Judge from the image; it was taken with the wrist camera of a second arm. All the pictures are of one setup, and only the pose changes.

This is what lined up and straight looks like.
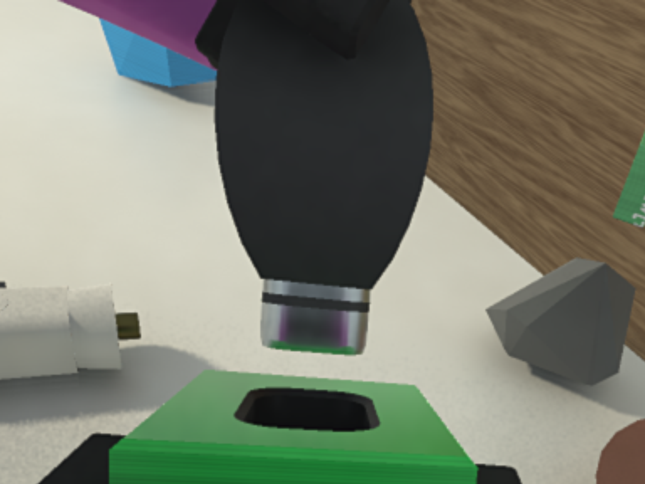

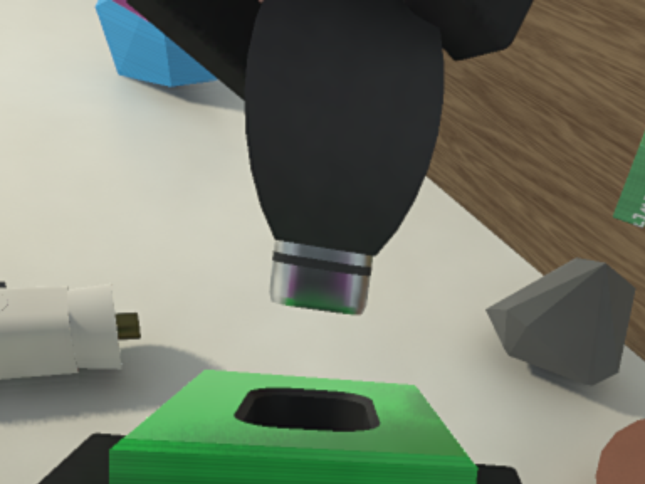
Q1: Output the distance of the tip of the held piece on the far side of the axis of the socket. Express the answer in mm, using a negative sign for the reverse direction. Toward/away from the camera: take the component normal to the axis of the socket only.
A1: 8.1
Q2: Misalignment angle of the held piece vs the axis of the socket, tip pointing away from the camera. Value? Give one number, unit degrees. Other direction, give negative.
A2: 3.7
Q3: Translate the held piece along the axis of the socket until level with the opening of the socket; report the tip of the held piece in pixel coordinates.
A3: (310, 395)

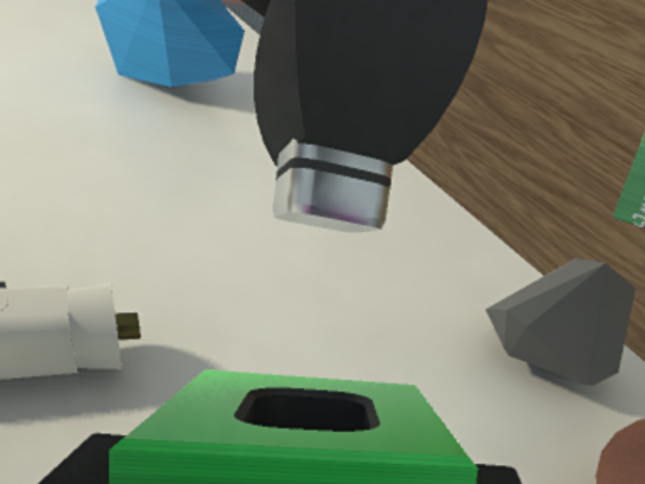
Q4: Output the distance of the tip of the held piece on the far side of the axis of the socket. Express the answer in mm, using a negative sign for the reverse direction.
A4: 6.4
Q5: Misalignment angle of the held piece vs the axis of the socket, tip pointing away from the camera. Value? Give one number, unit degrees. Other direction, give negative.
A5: -0.5
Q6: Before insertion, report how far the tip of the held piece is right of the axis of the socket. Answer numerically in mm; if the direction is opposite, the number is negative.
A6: 0.3
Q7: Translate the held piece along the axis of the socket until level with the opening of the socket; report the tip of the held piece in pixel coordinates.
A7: (313, 397)

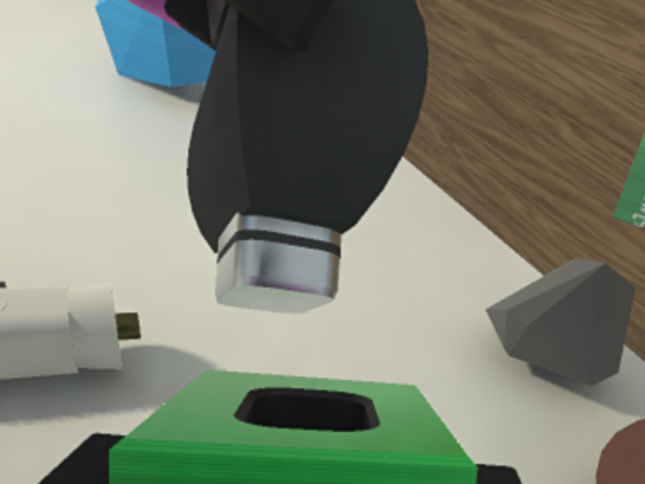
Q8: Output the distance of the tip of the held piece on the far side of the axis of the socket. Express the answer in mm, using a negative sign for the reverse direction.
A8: 1.8
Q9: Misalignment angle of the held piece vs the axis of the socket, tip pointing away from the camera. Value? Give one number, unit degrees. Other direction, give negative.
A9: -11.5
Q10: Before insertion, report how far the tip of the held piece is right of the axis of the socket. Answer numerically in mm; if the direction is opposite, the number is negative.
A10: -5.6
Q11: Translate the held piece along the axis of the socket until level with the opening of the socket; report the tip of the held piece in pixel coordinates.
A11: (267, 401)

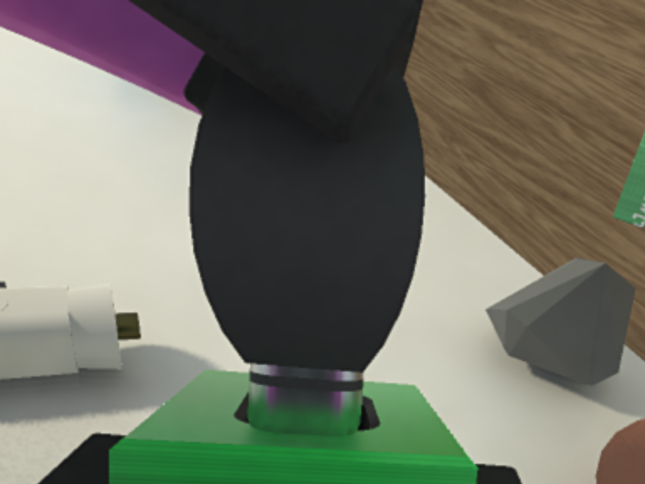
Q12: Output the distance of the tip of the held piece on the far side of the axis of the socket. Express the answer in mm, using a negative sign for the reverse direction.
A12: -5.9
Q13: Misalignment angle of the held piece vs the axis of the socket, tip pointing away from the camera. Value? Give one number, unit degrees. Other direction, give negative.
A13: 0.0
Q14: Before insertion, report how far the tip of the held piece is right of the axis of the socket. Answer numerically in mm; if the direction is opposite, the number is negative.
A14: -0.2
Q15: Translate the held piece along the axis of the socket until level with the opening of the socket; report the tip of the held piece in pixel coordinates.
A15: (307, 415)

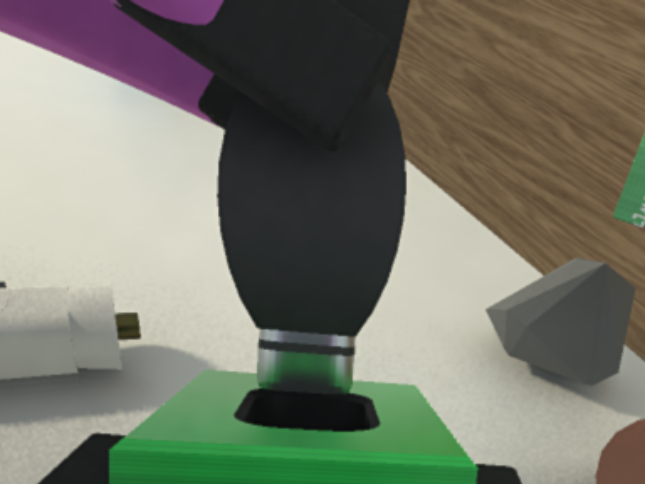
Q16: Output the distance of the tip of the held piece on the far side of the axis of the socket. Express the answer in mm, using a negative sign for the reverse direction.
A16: 8.6
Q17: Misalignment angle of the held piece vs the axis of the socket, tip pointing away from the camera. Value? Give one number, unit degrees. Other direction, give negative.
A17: -2.3
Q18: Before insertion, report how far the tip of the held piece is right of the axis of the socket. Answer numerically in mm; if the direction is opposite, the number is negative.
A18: -0.8
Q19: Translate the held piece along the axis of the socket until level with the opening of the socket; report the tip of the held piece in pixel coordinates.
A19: (305, 394)
